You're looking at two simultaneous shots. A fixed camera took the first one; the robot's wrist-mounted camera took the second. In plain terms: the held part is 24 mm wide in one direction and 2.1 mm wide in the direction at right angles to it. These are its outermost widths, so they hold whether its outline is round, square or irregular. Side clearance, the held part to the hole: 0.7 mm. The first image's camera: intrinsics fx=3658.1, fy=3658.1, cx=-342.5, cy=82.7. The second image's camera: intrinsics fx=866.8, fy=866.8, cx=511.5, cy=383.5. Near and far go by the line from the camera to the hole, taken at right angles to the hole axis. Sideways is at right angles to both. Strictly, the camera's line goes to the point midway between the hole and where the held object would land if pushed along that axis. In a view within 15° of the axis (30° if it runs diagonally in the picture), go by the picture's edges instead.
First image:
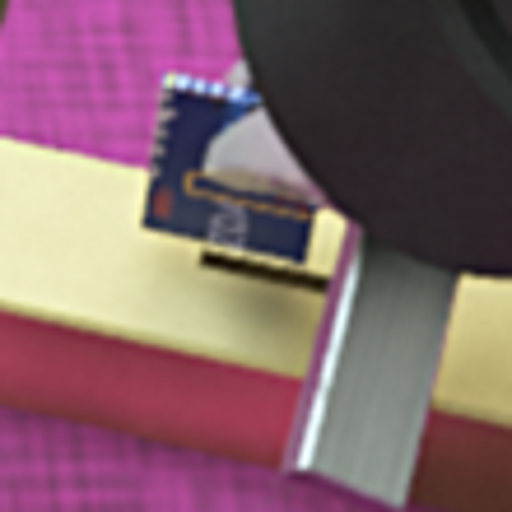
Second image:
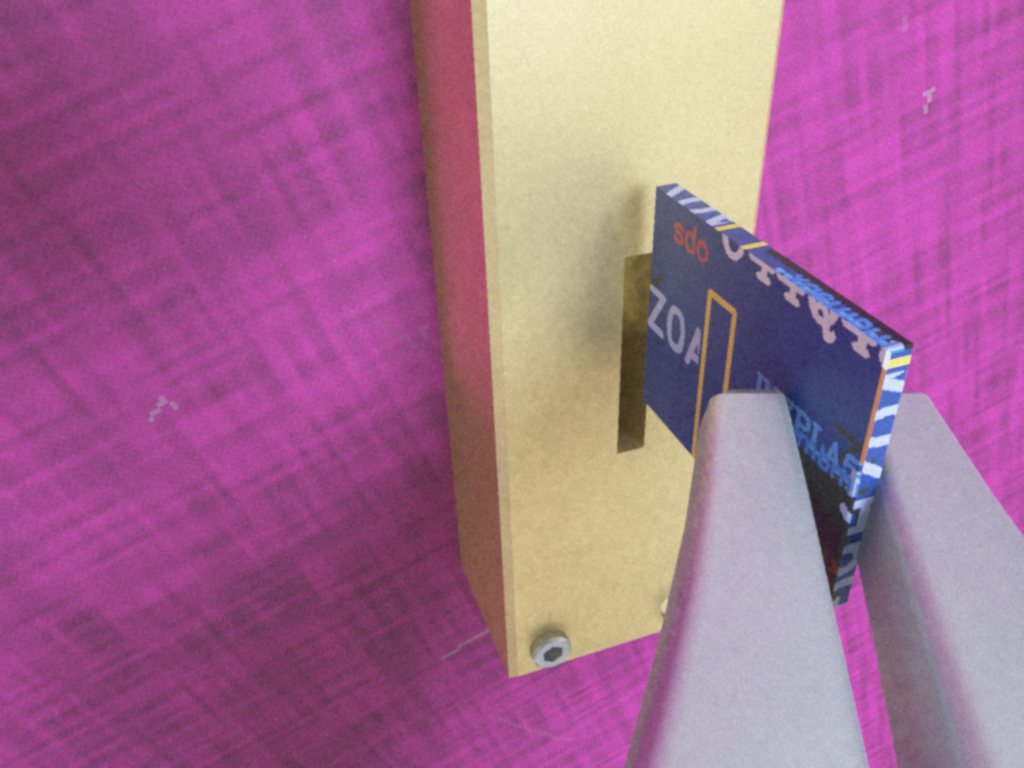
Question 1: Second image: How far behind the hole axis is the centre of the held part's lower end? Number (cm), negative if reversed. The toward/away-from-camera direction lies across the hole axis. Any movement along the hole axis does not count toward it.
-0.8
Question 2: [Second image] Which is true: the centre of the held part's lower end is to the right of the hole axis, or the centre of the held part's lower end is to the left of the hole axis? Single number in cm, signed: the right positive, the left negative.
0.6
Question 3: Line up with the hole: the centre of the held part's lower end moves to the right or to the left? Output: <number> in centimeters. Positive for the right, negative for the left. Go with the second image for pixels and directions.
-0.6
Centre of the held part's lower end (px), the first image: (223, 243)
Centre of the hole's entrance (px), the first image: (287, 276)
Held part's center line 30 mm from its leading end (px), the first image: (249, 105)
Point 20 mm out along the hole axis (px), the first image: (306, 187)
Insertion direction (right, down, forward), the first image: [0.00, 0.65, 0.76]
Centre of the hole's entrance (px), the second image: (635, 359)
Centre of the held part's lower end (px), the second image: (657, 298)
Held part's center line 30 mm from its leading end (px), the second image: (848, 475)
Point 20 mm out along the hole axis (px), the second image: (731, 465)
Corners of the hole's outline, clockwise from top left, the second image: (624, 257), (656, 251), (644, 447), (616, 454)
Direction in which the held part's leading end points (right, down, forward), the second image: [-0.33, -0.51, 0.79]
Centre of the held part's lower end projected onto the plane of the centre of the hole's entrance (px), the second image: (638, 280)
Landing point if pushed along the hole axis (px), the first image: (220, 261)
